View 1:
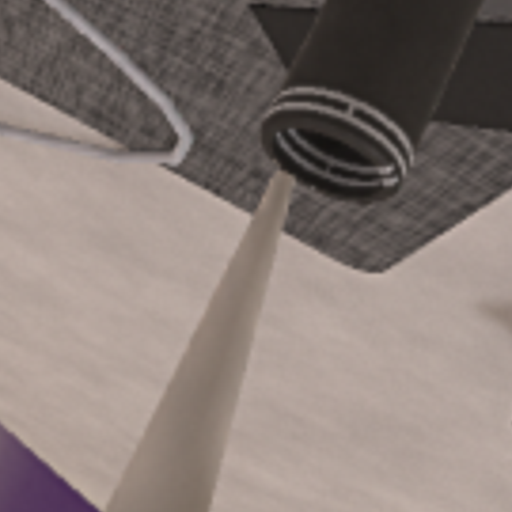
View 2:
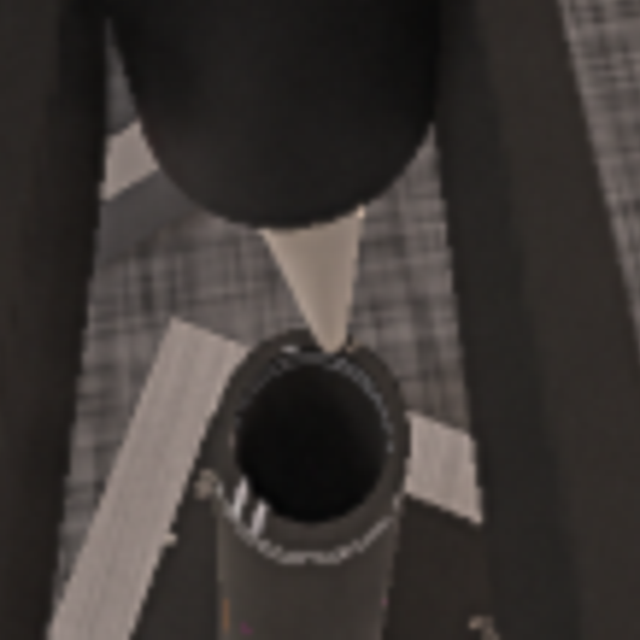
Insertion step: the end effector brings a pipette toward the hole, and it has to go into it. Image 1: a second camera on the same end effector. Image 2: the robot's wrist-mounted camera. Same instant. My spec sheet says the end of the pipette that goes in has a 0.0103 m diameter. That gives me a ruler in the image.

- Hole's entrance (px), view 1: [326, 164]
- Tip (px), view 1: [284, 177]
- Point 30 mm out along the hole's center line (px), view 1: [185, 460]
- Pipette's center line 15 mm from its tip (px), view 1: [231, 317]
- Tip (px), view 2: [331, 335]
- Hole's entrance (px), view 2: [312, 432]
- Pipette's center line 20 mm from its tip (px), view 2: [314, 230]
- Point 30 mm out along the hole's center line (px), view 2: [321, 258]
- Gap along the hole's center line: 0 mm
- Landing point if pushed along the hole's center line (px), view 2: [331, 337]
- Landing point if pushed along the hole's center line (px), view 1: [286, 173]
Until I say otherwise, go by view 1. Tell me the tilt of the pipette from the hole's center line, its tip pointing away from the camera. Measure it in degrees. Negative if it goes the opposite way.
1
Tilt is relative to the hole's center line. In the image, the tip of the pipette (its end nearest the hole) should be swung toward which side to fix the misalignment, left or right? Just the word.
right
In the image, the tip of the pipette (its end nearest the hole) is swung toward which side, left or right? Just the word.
left
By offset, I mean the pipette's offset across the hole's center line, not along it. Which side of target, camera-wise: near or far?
Far.
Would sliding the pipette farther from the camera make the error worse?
Yes
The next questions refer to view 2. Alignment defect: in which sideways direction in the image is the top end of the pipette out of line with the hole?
Left
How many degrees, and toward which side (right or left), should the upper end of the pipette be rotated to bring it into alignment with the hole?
4° to the right
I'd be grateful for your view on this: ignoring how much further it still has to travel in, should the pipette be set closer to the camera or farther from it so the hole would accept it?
closer
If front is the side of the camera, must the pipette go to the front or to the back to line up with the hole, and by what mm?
To the front, 6 mm.
